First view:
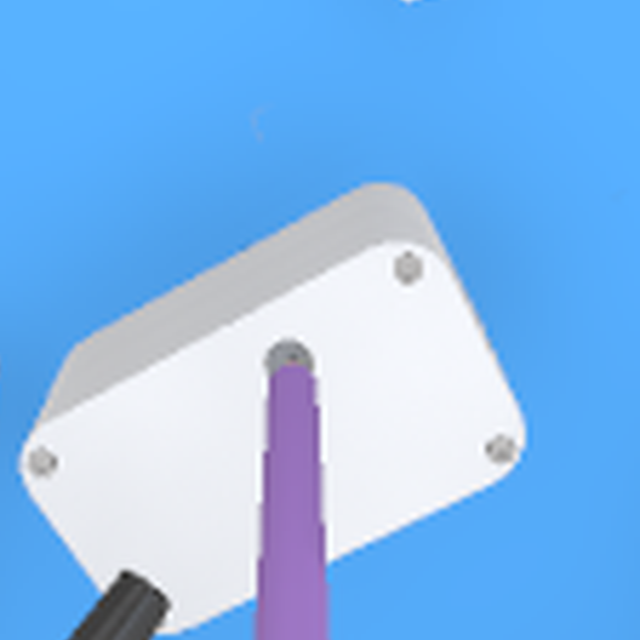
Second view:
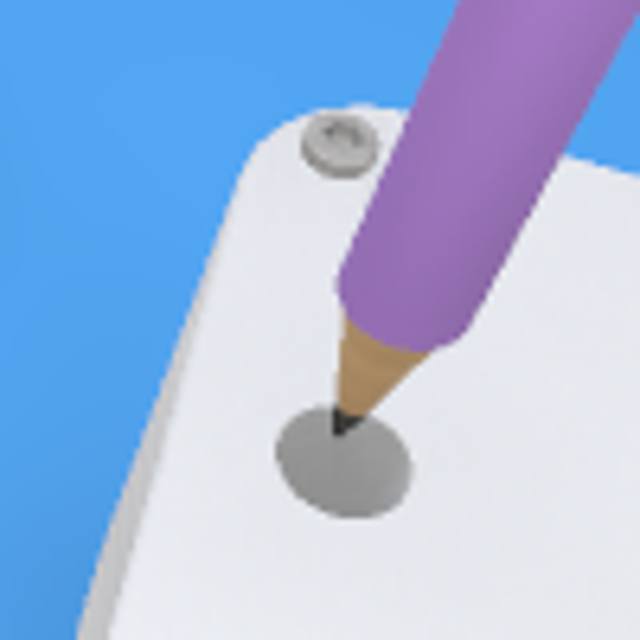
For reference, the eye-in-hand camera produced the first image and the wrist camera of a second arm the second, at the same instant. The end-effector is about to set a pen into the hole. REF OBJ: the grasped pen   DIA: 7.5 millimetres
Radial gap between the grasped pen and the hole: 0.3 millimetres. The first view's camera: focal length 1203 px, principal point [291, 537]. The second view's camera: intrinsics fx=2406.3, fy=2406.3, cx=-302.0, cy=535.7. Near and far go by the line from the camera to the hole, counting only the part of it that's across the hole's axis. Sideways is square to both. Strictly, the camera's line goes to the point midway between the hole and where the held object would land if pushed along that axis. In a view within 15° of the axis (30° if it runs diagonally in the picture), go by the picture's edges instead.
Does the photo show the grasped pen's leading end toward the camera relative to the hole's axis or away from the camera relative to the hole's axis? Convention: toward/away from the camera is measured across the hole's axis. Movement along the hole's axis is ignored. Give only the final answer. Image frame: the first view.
toward
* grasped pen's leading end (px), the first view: [292, 358]
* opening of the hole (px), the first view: [288, 364]
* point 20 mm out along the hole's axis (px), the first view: [288, 410]
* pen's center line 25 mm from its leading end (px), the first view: [292, 418]
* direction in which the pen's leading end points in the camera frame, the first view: [0.00, -0.47, 0.88]
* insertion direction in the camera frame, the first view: [0.00, -0.47, 0.88]
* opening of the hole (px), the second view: [344, 461]
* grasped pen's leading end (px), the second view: [339, 432]
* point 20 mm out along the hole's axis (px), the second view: [453, 242]
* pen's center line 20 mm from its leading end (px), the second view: [448, 208]
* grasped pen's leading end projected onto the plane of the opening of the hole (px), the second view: [334, 442]
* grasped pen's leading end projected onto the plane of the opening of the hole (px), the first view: [292, 356]

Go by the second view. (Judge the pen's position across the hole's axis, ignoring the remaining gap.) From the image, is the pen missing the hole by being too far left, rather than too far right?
Yes

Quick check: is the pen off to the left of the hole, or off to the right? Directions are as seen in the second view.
It's off to the left.
